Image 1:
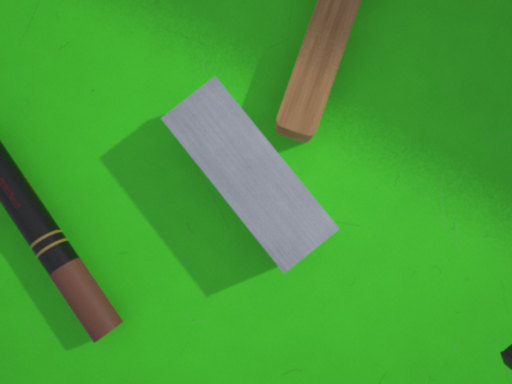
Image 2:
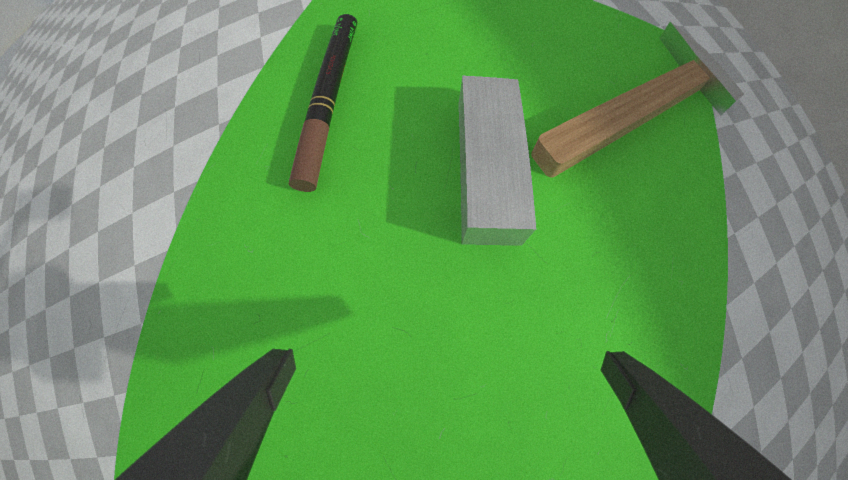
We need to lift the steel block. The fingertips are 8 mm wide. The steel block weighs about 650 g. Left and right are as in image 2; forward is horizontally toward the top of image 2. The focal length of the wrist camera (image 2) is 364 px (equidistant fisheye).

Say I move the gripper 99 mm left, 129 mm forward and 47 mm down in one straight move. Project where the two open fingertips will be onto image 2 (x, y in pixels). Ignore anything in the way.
(199, 126) and (353, 115)

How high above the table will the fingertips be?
22 mm

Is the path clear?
Yes.
